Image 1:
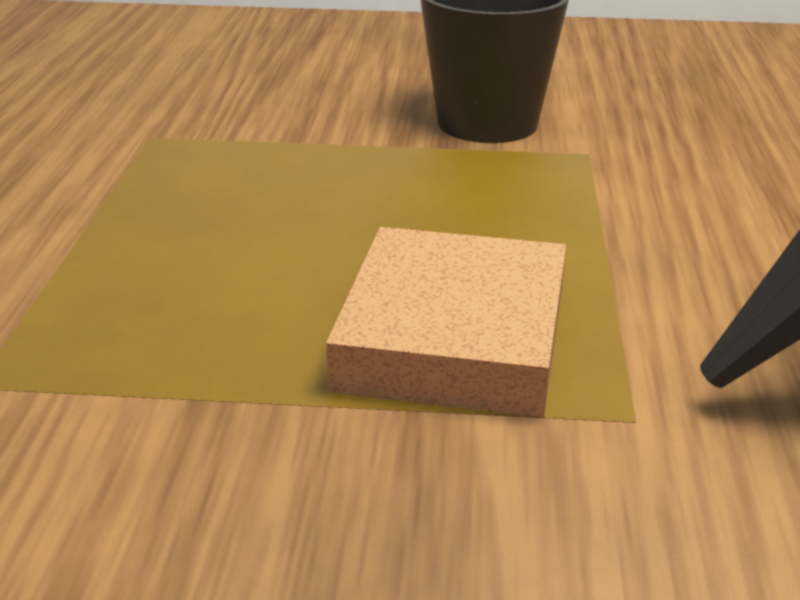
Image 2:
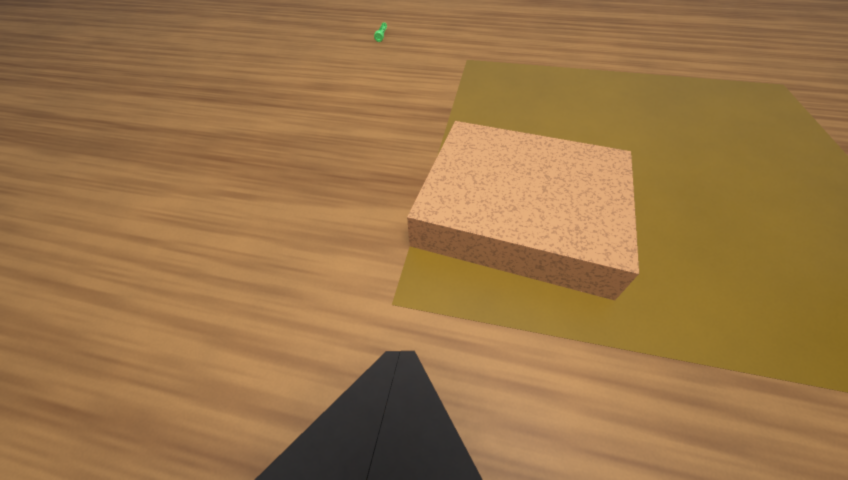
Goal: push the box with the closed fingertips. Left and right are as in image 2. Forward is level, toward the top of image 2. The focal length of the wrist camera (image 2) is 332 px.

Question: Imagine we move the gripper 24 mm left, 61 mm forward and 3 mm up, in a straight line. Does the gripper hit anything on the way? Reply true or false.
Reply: false
